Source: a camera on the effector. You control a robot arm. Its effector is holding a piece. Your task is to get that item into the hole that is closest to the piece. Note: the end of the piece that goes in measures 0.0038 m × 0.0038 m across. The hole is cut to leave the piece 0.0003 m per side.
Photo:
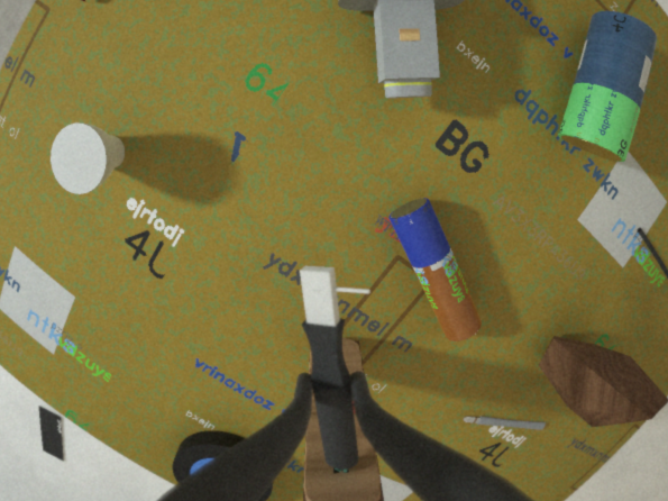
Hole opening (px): (340, 467)
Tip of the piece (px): (343, 469)
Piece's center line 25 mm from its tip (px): (334, 408)
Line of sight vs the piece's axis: 42°
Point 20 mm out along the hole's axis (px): (337, 419)
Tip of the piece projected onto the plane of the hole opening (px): (343, 470)
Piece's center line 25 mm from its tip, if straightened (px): (339, 407)
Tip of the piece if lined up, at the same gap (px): (340, 467)
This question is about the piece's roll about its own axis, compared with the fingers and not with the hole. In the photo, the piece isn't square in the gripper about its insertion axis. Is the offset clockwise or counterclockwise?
Clockwise
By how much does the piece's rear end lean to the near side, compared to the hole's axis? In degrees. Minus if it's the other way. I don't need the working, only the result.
0
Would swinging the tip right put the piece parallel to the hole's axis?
No
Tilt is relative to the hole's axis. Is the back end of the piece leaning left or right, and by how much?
Left, 3°
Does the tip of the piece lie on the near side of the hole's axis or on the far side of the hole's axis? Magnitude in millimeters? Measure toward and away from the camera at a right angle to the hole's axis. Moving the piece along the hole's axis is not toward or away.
1.1 mm to the near side
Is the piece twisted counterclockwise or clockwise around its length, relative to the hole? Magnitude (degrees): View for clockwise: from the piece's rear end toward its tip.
Hard to tell from this view: probably between 28° clockwise and 1° counterclockwise. A closer look or another angle would help.
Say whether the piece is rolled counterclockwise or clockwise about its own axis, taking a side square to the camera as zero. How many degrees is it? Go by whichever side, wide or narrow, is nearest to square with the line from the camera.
Unclear from this view: somewhere between 45° clockwise and 15° clockwise. I'd look again from closer, or from another side.
